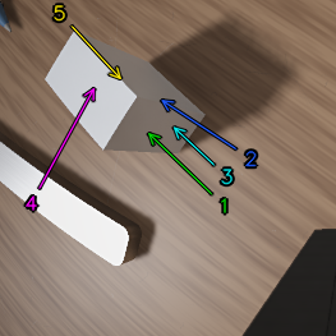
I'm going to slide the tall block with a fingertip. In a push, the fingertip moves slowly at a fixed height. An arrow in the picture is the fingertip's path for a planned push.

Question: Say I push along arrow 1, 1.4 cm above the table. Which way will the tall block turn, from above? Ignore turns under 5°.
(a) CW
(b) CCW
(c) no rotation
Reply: a
